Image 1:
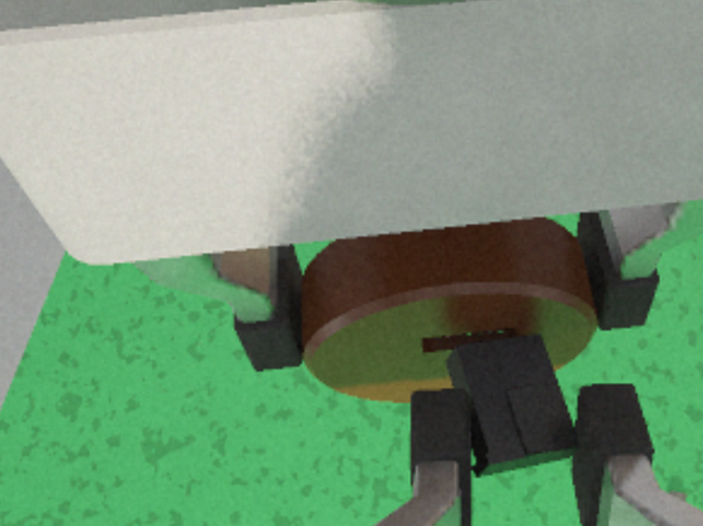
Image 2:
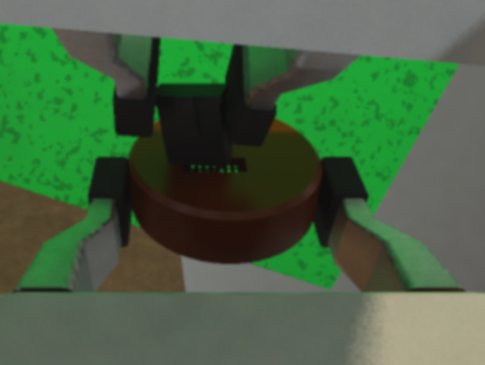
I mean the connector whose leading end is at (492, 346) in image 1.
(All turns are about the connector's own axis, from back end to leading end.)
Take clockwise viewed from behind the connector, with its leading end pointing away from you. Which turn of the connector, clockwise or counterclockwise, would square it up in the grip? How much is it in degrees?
19° counterclockwise
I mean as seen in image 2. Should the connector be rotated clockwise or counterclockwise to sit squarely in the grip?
Counterclockwise
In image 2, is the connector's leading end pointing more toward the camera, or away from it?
Away
